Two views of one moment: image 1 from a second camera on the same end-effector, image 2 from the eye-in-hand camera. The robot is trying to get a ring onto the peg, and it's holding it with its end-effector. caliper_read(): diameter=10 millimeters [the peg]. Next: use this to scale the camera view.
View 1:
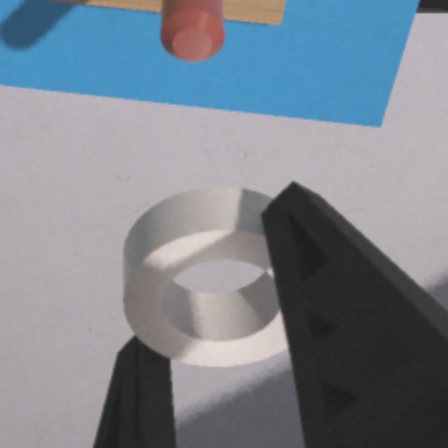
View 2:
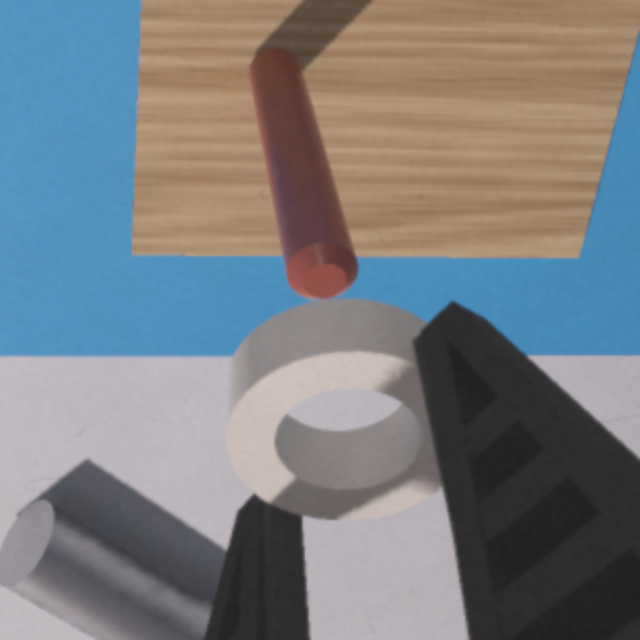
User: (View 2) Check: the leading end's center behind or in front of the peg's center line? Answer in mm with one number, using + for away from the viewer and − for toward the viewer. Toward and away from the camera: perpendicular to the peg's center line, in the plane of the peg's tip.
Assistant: -12.1
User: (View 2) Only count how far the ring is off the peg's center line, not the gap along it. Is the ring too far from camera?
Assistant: No
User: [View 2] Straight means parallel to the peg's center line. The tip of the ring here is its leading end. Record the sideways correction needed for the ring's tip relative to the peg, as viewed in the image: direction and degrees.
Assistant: Left, 4.9°
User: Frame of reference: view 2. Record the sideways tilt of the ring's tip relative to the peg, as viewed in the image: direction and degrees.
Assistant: Right, 4.9°
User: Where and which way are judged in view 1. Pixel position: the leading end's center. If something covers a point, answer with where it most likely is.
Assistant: [215, 254]
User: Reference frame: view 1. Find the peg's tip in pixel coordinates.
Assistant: [192, 44]
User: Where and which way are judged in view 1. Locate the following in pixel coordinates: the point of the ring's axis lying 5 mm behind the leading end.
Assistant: [220, 287]
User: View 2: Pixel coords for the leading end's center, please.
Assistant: [341, 382]
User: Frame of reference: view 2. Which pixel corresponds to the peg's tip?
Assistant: [325, 281]
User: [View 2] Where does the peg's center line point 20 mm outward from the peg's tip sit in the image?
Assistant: [352, 396]
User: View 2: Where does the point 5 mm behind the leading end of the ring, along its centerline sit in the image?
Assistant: [345, 422]
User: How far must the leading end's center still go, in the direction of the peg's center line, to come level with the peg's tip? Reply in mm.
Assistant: 28.8 mm
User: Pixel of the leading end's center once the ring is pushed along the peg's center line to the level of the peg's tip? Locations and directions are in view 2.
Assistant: [302, 212]
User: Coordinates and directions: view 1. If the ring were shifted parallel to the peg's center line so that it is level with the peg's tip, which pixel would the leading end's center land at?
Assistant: [210, 104]
